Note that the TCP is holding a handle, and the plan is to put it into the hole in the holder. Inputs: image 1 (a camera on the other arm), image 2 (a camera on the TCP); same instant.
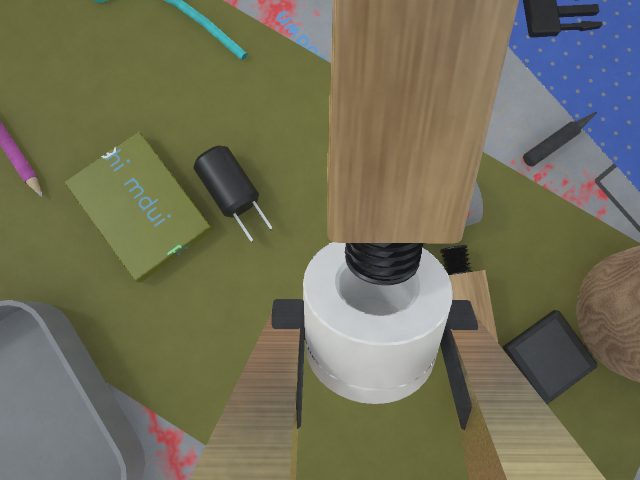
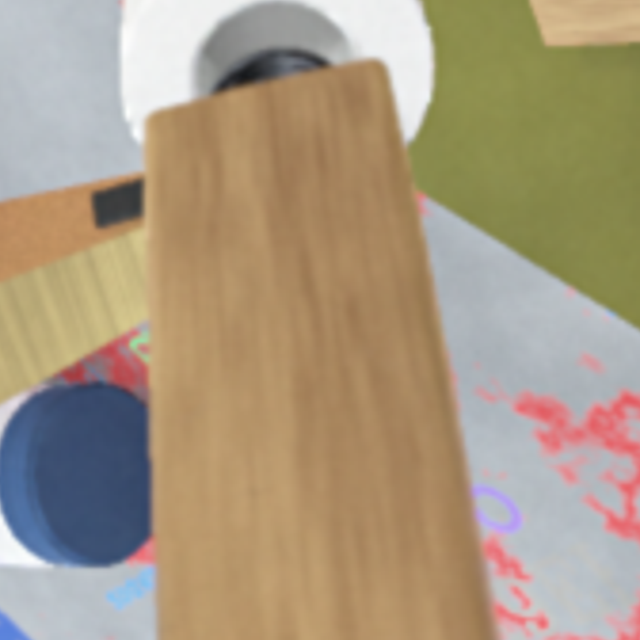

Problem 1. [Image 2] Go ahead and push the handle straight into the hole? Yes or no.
Yes. It's lined up and straight, so guide it straight in.
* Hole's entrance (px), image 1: (377, 282)
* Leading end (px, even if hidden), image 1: (381, 259)
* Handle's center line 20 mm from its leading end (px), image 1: (391, 181)
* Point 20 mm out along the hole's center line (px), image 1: (385, 211)
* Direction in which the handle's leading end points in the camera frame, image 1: [0.00, 0.73, 0.68]
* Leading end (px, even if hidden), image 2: (280, 114)
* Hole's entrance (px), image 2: (277, 80)
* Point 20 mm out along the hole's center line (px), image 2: (287, 173)
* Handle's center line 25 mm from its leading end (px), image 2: (294, 242)
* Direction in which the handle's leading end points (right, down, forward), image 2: [0.00, -0.58, 0.81]
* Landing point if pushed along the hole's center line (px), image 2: (277, 83)
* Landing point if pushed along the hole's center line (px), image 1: (378, 282)
